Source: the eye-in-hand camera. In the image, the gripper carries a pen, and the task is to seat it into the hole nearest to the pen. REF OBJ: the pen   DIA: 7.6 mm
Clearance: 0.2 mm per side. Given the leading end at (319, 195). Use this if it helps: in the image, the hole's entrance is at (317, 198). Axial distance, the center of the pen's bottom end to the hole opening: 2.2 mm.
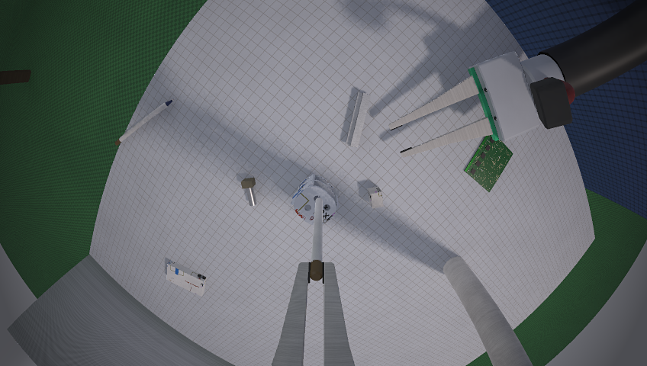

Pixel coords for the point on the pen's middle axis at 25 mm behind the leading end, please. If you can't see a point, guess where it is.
(318, 204)
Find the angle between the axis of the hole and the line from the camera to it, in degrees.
21
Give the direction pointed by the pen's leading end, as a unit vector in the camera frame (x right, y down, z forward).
[-0.01, -0.29, 0.96]
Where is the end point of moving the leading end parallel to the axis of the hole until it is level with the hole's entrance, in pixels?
(319, 195)
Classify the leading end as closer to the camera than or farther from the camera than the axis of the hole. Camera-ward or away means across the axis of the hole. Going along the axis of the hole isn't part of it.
closer
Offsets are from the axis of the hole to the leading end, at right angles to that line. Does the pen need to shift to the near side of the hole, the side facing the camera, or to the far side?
far
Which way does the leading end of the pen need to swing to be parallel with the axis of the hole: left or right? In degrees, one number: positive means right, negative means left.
0
